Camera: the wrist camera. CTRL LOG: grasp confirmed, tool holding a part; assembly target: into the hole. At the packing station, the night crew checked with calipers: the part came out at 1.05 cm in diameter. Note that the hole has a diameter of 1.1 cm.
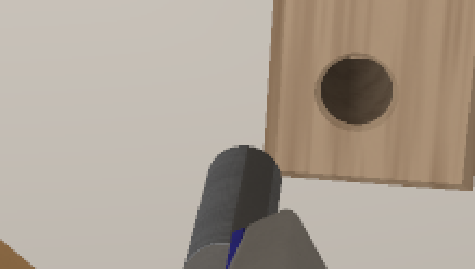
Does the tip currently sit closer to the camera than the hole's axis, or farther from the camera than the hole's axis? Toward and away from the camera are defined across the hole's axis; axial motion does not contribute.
farther

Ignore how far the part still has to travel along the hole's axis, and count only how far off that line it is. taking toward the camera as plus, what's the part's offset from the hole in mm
-8 mm
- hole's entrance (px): [356, 92]
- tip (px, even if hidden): [244, 178]
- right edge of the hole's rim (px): [392, 97]
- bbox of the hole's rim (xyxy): [320, 58, 393, 126]
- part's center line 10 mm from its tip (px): [237, 214]
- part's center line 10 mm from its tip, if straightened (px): [237, 214]
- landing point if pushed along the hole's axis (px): [254, 131]
